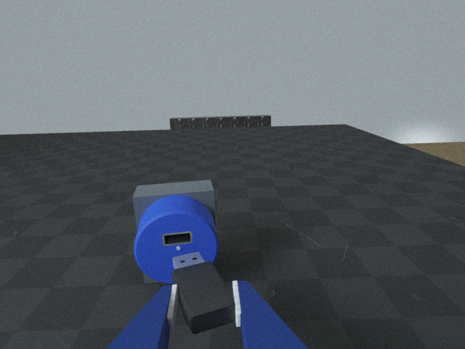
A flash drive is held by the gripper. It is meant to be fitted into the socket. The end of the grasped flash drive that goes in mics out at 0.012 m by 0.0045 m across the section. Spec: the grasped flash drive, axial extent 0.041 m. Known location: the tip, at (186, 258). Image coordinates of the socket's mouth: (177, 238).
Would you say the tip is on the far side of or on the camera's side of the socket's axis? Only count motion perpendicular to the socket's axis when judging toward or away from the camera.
Far side
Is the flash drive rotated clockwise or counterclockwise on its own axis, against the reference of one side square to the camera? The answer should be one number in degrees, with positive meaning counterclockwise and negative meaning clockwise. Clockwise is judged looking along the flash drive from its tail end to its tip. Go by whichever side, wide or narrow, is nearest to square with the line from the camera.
-17
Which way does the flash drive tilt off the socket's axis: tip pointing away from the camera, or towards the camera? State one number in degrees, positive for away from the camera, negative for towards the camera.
+5
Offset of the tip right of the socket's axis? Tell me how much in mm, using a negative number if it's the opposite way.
+3.8
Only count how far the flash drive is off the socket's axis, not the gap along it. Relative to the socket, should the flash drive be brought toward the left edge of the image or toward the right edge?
It should be brought toward the left edge.
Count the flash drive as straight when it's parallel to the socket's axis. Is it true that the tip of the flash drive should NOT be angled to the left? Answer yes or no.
yes
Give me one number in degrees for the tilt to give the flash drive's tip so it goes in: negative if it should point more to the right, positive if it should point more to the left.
-11°
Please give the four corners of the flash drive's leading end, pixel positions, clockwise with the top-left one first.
(172, 257), (198, 251), (199, 260), (173, 266)
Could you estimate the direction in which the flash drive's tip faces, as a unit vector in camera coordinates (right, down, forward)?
[-0.35, -0.21, 0.91]
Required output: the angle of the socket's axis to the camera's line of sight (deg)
30°
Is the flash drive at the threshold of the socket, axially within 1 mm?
No
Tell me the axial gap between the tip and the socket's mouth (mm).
12.5 mm
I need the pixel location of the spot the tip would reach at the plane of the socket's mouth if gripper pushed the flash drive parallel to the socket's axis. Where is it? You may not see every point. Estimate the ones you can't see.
(185, 244)
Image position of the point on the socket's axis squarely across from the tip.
(177, 252)
